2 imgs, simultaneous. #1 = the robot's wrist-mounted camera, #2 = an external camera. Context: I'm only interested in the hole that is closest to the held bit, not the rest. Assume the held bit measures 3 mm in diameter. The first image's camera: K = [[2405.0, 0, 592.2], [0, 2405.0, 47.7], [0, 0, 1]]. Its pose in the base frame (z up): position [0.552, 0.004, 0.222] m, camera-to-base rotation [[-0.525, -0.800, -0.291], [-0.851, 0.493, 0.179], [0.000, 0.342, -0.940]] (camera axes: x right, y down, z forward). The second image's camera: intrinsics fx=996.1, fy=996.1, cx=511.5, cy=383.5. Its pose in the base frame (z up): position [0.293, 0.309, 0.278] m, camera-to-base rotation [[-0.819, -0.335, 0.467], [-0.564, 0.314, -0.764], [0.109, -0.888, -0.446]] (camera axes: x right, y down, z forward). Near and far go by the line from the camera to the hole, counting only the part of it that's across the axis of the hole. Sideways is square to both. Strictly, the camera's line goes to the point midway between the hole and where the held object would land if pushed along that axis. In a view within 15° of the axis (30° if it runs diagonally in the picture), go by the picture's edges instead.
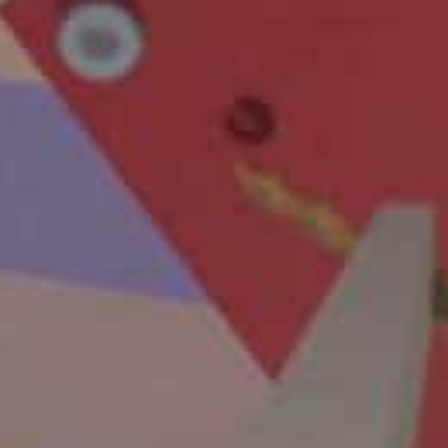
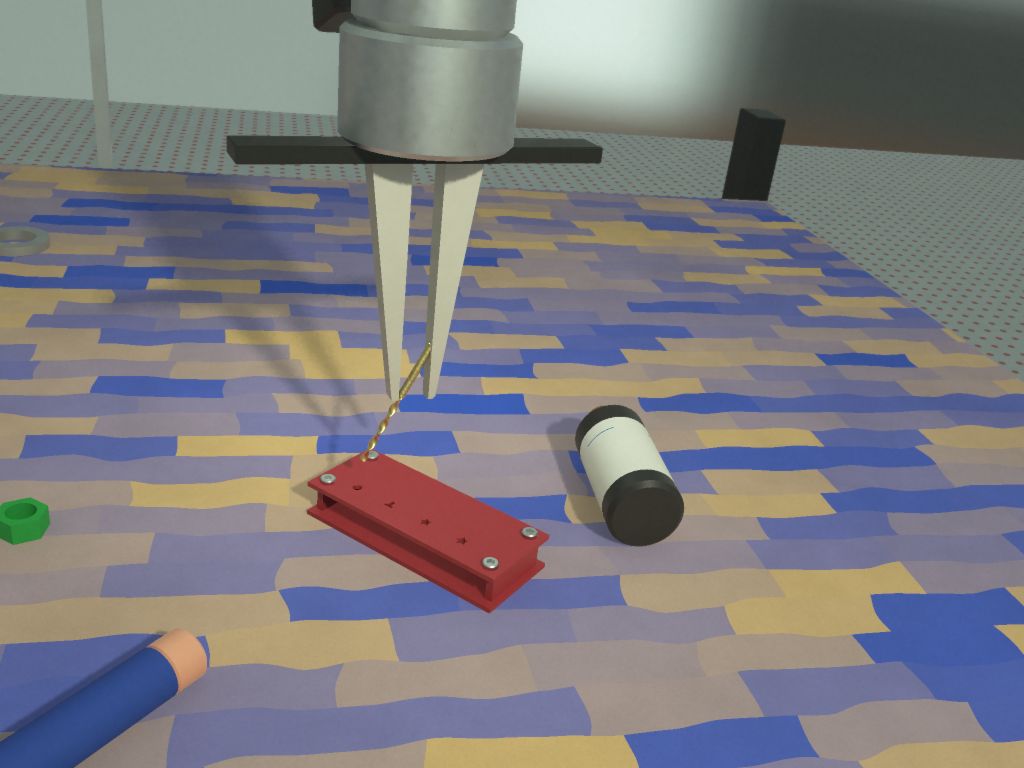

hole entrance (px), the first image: [248, 120]
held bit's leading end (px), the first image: [252, 172]
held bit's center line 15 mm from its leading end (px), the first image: [347, 233]
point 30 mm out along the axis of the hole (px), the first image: [181, 305]
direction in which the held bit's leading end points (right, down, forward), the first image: [-0.51, -0.21, 0.84]
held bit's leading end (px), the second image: [362, 460]
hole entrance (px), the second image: [357, 487]
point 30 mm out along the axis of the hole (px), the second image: [360, 420]
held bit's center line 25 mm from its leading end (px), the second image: [395, 405]
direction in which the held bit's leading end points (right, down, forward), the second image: [-0.52, 0.85, 0.10]
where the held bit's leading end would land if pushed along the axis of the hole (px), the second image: [361, 485]
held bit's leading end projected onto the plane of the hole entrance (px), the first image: [274, 109]
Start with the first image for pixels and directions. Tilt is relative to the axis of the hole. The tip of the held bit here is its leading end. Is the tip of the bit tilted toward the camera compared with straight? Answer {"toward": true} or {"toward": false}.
{"toward": false}
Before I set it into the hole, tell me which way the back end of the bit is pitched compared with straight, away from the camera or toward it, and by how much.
Toward the camera by 17°
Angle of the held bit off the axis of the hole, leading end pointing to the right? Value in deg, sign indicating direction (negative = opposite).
-26
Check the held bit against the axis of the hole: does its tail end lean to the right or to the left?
right
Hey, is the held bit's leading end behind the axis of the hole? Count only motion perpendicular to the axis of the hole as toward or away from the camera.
no
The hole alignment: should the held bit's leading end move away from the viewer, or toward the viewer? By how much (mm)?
away, 1.5 mm
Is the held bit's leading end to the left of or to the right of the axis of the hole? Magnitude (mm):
right, 1.4 mm
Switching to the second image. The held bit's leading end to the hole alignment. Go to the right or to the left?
left
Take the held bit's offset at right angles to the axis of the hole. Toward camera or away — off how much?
1.4 mm away from the camera.
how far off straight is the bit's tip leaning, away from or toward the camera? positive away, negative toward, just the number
-16°
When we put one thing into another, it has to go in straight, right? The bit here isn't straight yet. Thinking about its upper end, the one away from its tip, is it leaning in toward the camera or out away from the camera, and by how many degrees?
Out away from the camera, 16 degrees.
